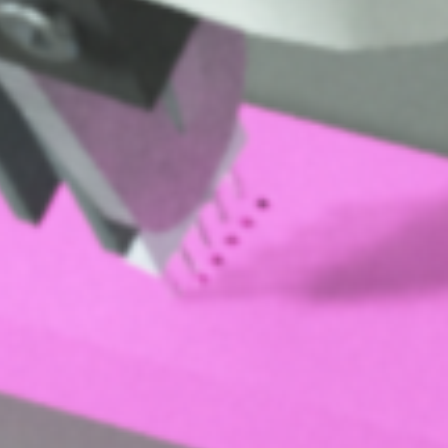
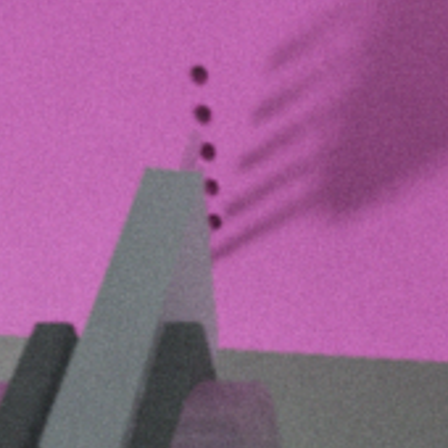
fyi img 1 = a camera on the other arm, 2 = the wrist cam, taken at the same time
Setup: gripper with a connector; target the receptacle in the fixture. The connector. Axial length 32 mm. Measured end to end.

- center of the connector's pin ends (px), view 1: (208, 244)
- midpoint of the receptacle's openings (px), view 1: (233, 239)
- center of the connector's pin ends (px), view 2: (203, 203)
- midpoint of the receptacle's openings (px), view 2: (207, 151)
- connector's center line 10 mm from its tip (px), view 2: (179, 284)
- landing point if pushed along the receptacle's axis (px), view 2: (211, 198)
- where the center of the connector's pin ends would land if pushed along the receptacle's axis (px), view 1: (213, 264)
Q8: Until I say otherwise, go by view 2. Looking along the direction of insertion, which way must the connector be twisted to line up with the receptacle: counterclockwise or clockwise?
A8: counterclockwise
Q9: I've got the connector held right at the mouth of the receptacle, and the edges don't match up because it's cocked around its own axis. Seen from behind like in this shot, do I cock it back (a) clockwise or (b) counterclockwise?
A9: b
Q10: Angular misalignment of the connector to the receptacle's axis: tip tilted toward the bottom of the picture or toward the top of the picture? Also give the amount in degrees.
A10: up, 22°
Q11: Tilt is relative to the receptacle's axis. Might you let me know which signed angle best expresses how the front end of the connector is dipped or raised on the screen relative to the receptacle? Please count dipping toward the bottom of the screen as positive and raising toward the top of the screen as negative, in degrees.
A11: -22°
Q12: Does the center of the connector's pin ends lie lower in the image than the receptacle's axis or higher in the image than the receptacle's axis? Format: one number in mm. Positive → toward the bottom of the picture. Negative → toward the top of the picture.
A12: +3
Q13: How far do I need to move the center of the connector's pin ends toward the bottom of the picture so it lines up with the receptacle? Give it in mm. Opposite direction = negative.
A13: -3
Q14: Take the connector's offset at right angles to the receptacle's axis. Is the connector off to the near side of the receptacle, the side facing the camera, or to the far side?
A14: far
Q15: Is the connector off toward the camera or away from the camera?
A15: away from the camera
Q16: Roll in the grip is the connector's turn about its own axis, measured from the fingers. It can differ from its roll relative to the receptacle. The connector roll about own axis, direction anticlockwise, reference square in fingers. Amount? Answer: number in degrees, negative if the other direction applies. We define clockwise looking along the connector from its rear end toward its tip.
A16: -6
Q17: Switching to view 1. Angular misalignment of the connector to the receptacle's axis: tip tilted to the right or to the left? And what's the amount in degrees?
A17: right, 7°
